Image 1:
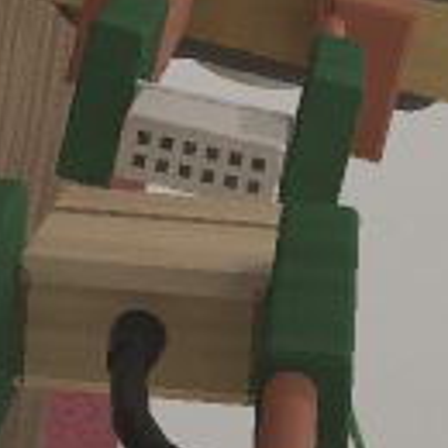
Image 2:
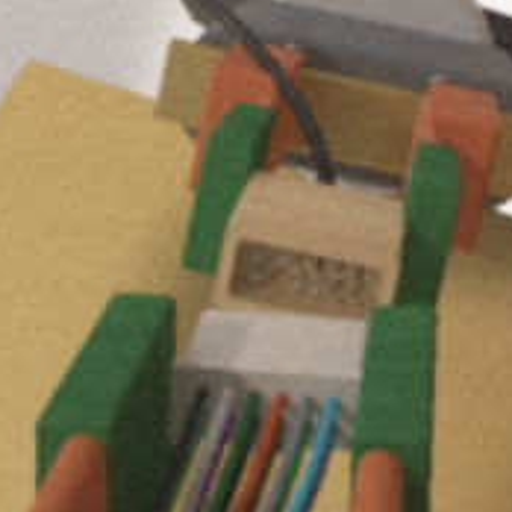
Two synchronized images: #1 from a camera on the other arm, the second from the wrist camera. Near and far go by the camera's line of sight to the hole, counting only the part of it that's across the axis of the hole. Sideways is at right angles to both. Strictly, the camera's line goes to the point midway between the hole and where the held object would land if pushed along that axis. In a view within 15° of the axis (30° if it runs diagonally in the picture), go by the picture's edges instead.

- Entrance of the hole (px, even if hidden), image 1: (171, 252)
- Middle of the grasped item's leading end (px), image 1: (198, 162)
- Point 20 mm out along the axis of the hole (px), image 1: (192, 196)
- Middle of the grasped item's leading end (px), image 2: (285, 345)
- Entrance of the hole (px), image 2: (305, 283)
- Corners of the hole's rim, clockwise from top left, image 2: (238, 237), (385, 270), (372, 329), (226, 296)
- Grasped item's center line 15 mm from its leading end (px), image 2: (267, 407)
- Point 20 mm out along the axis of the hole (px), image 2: (285, 351)
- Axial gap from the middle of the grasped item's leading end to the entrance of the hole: 24.2 mm
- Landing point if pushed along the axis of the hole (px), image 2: (309, 264)
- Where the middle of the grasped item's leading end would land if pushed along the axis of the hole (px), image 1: (173, 225)
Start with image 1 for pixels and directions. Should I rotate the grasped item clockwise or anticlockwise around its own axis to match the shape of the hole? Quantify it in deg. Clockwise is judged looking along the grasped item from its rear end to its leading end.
Clockwise, 9°
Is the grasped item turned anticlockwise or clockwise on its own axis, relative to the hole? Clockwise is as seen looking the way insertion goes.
Anticlockwise
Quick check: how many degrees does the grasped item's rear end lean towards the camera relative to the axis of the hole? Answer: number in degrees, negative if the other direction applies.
1
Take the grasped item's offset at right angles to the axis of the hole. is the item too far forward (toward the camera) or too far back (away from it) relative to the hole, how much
too far forward, 2.9 mm
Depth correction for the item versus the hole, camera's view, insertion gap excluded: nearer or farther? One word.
farther
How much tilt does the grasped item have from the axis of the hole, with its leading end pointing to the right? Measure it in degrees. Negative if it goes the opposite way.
1
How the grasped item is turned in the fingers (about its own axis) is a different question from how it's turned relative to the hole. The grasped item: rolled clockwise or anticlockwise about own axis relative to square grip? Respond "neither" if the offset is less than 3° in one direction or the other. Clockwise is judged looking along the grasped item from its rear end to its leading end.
neither
